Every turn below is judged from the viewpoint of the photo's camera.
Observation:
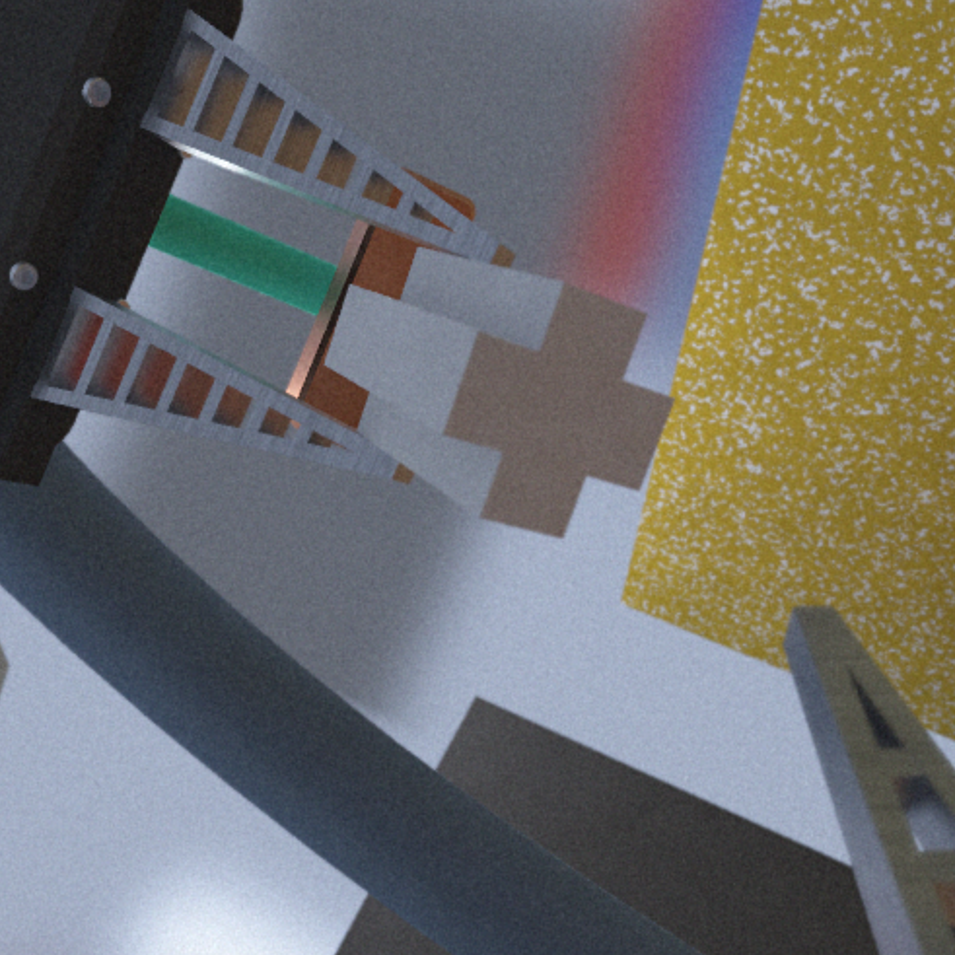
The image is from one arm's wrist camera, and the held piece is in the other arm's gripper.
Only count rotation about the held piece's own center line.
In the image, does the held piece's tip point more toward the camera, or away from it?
toward

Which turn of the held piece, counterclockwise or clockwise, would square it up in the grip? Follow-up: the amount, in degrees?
clockwise, 6°

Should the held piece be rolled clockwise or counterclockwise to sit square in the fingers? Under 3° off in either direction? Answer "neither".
clockwise
